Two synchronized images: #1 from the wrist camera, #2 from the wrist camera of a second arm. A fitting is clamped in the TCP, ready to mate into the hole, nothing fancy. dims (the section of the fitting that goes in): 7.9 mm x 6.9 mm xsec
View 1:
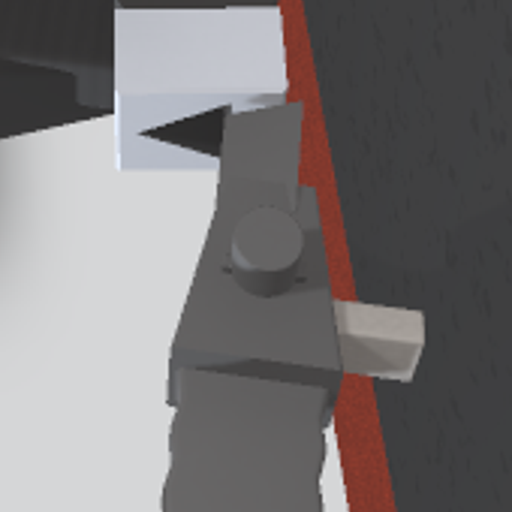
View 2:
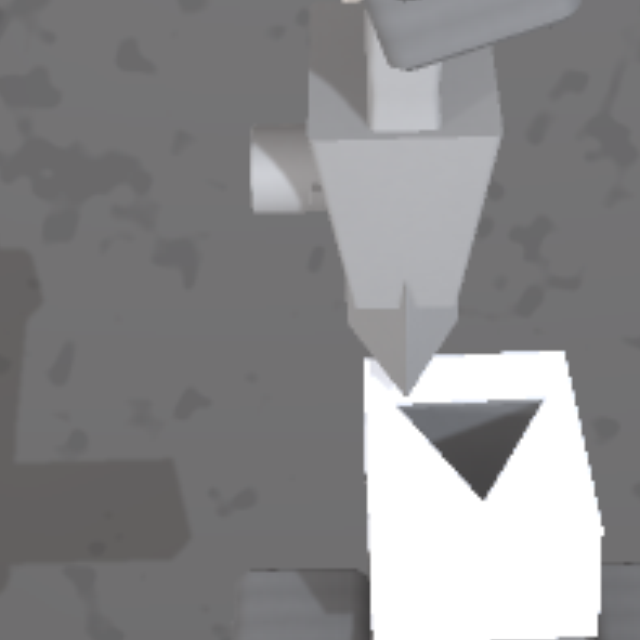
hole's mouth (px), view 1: (198, 132)
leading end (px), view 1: (274, 120)
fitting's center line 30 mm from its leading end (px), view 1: (246, 449)
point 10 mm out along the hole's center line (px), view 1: (202, 229)
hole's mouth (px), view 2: (474, 433)
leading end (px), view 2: (403, 348)
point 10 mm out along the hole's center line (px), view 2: (475, 309)
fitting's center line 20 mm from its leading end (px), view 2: (402, 129)
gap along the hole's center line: 1.4 mm
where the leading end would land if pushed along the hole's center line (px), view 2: (404, 364)
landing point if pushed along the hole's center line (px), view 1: (273, 107)

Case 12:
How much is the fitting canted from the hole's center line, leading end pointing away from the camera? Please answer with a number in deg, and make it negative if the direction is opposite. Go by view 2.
8

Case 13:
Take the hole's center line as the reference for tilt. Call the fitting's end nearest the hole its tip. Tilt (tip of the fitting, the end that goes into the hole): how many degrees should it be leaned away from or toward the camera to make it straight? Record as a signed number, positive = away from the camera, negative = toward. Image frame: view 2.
-8°

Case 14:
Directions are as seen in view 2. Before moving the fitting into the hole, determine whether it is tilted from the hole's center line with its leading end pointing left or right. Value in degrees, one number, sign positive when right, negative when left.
0

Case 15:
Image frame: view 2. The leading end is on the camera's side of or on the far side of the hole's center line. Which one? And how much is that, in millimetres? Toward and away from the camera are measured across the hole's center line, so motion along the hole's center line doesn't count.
far side, 6.5 mm

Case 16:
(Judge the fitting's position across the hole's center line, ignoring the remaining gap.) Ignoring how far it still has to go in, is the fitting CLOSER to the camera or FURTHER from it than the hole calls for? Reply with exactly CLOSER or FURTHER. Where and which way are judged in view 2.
FURTHER

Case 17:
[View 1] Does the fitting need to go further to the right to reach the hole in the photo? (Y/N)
N

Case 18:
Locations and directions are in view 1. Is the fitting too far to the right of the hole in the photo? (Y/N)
Y
